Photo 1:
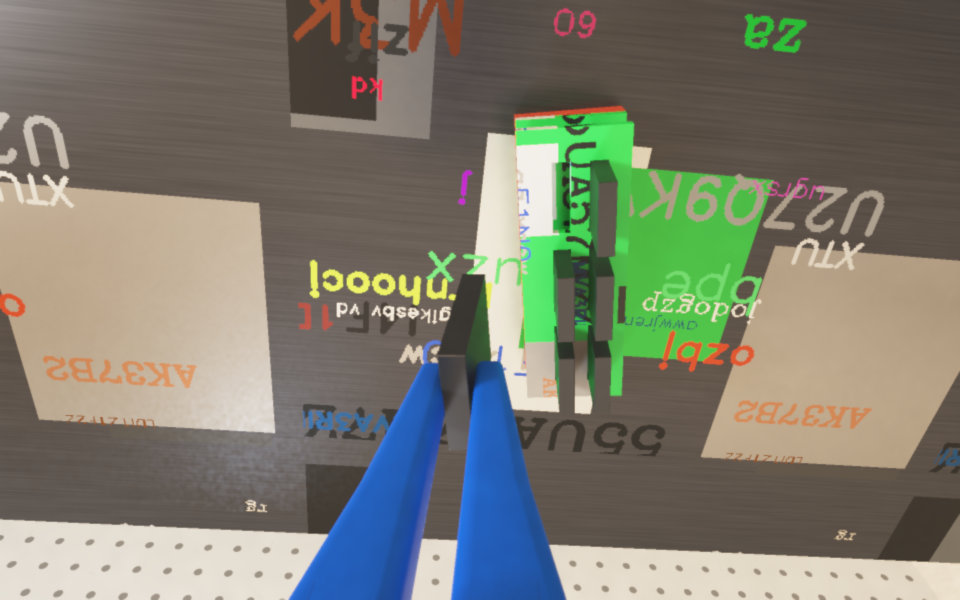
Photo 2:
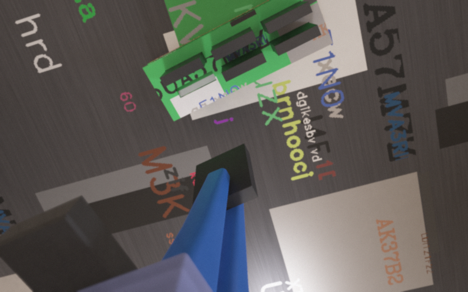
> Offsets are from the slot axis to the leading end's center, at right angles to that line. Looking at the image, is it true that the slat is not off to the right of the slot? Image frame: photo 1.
Yes

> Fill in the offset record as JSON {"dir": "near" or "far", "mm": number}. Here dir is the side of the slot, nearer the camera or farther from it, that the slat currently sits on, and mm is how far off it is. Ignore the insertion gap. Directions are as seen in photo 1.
{"dir": "far", "mm": 6.7}

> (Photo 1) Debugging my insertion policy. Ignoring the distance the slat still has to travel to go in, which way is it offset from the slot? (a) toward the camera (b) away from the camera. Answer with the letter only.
b

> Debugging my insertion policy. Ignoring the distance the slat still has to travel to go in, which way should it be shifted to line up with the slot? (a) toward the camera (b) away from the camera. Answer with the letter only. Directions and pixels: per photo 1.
a

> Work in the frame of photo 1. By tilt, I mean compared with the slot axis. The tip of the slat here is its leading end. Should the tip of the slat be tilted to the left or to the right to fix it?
The tip should be tilted to the left.

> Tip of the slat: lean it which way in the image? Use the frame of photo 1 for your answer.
Left
